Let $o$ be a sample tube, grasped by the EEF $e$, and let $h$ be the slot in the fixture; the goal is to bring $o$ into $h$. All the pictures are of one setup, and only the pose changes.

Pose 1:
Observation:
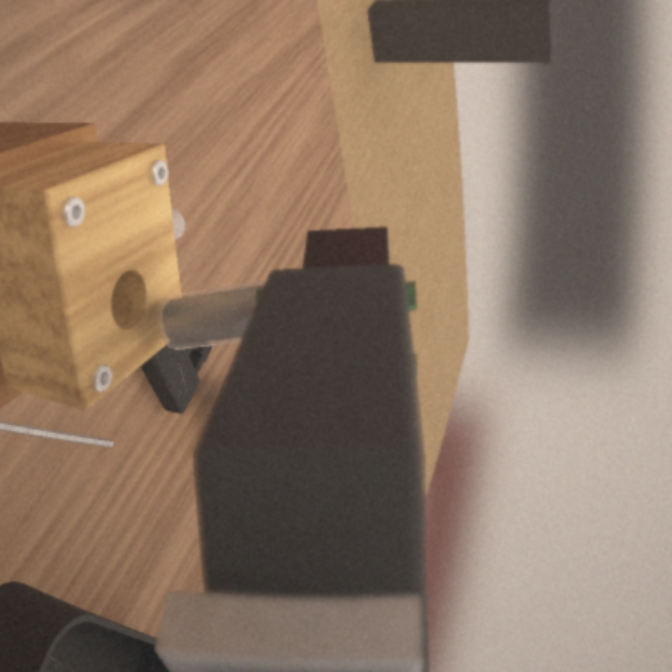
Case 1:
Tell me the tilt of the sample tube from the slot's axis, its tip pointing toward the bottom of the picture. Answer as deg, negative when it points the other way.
16
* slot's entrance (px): (129, 299)
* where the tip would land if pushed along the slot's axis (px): (152, 320)

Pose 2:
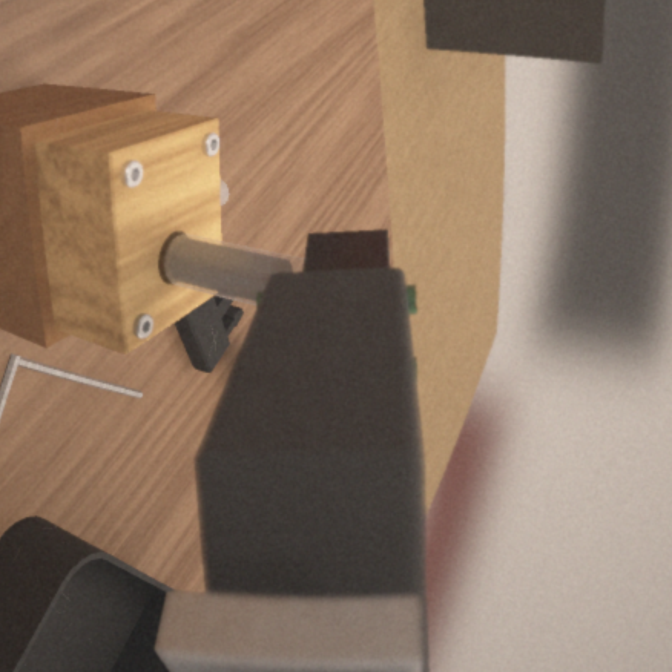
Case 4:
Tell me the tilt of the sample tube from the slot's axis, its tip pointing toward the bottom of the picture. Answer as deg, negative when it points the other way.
0
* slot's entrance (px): (175, 257)
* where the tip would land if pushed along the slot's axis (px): (175, 257)

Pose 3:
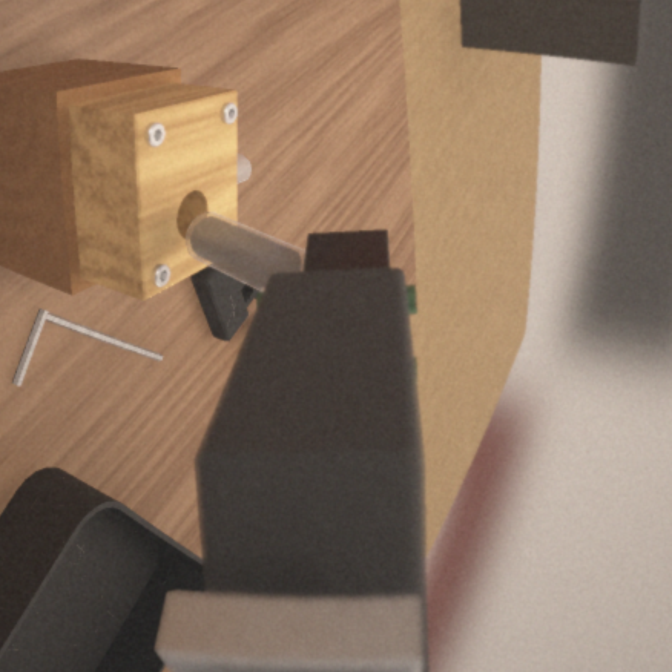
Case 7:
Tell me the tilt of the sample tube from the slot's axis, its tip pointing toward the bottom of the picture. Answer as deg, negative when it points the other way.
-7
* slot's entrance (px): (192, 215)
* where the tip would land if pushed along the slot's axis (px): (175, 227)

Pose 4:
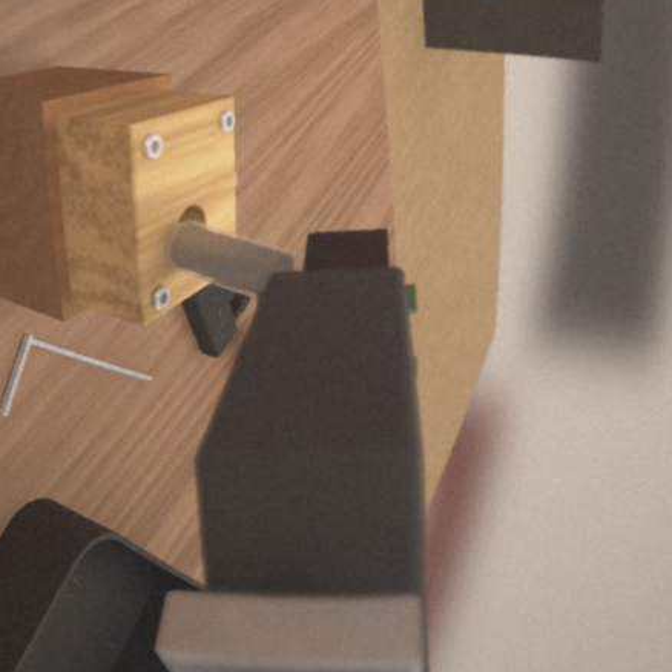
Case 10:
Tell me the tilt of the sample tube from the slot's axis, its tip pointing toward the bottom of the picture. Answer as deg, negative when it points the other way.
-5
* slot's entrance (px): (191, 231)
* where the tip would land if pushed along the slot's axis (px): (178, 243)

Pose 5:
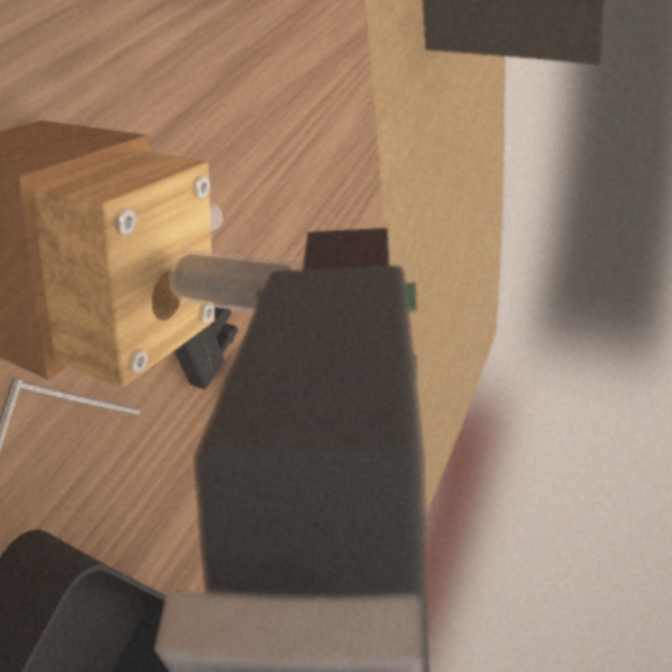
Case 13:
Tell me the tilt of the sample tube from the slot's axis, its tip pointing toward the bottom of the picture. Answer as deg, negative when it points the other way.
5
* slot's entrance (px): (167, 295)
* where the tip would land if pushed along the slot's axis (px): (161, 269)

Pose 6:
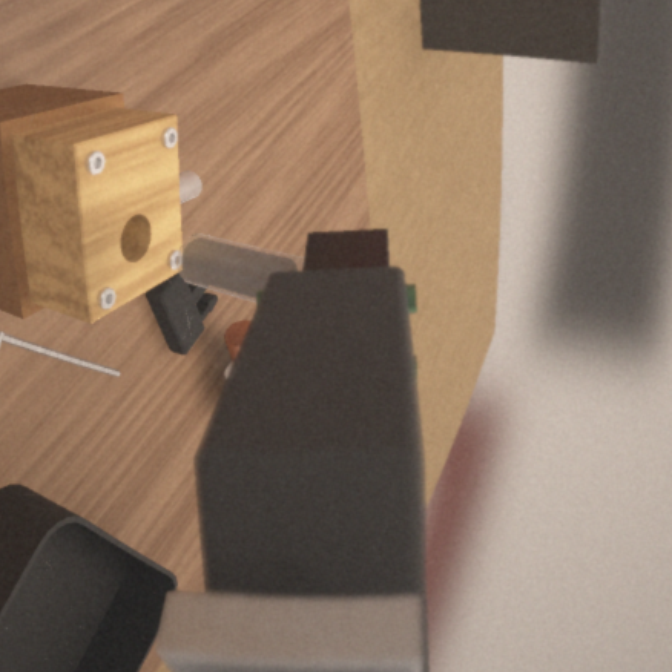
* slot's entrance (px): (136, 238)
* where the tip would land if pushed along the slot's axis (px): (123, 240)

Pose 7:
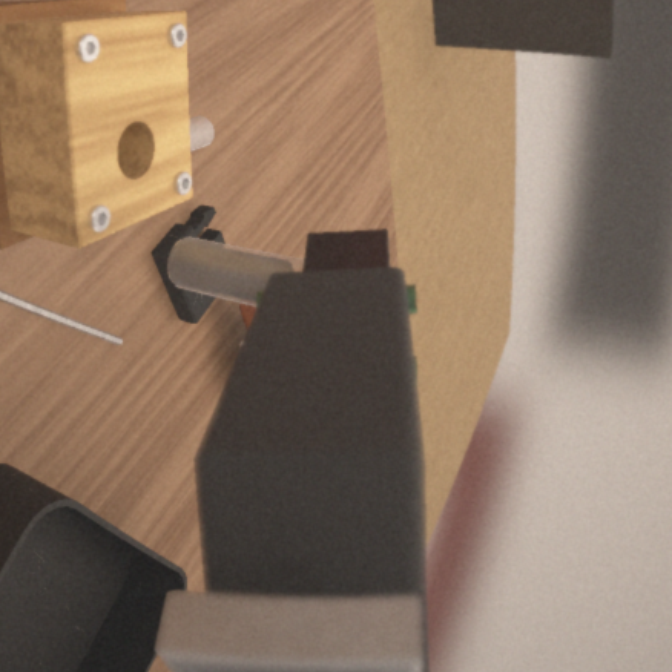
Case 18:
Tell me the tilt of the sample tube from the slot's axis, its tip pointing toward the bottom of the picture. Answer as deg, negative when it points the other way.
1
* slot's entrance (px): (136, 150)
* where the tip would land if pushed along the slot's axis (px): (163, 257)

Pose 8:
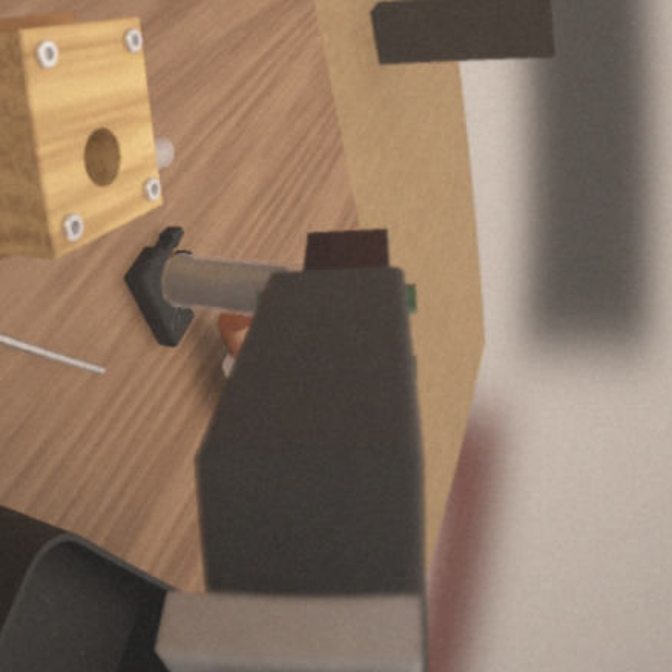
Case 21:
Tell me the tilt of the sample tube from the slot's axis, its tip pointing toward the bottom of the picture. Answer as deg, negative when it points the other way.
-1
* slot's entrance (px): (102, 157)
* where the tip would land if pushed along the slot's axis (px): (143, 276)
